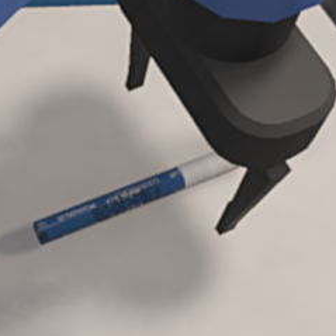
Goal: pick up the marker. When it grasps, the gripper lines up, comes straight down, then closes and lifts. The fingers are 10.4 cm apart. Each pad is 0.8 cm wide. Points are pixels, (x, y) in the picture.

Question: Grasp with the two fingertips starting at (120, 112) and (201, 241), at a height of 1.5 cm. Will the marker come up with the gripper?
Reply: No.
